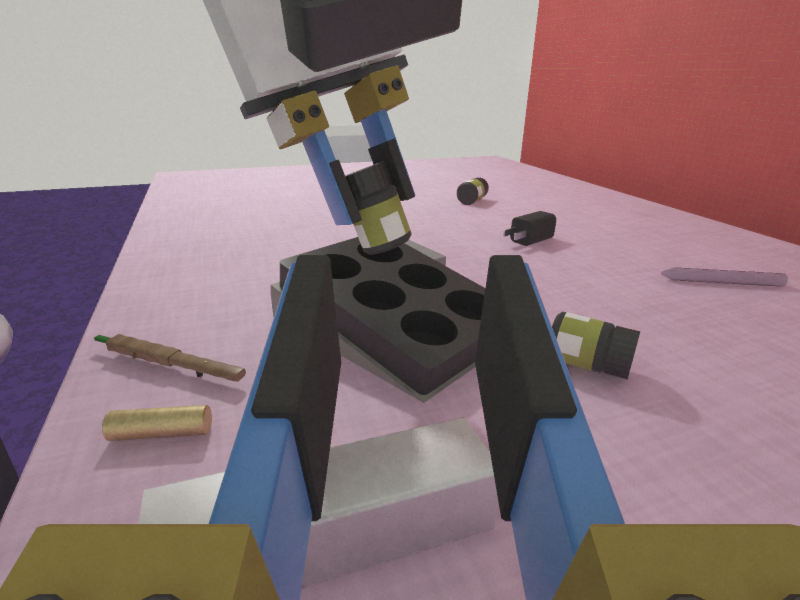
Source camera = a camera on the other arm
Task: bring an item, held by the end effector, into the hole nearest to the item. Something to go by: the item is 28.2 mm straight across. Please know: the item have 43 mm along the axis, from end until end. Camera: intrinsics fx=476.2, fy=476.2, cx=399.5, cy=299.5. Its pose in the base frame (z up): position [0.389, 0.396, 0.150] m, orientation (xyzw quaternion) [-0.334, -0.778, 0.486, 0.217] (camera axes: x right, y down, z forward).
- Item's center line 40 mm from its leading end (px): (362, 175)
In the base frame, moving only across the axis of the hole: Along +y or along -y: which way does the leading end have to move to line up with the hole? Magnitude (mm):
-y, 2.9 mm
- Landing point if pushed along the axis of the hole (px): (381, 297)
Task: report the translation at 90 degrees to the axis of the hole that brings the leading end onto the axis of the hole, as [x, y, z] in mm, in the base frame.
[-1.0, -2.9, 0.5]
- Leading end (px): (389, 245)
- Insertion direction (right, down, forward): [-0.14, 0.83, 0.54]
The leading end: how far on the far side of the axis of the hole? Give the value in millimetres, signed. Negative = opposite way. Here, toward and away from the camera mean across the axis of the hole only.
-2.7
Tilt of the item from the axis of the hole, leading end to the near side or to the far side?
Near side
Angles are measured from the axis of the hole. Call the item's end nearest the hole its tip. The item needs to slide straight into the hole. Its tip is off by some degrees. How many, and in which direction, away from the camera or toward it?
14 degrees, toward the camera.
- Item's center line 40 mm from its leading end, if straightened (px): (399, 175)
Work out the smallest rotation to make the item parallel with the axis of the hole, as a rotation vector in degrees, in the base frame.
[-30, -9, 2]
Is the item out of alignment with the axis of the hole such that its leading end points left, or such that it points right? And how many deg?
Right, 28°
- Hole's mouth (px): (379, 294)
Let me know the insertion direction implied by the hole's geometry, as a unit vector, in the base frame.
[0.00, -0.18, -0.98]
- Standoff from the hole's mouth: 34.1 mm
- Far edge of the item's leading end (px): (392, 240)
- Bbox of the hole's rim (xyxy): [352, 280, 405, 309]
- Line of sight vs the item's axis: 79°
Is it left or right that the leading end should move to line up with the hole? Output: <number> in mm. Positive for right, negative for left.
-1.5
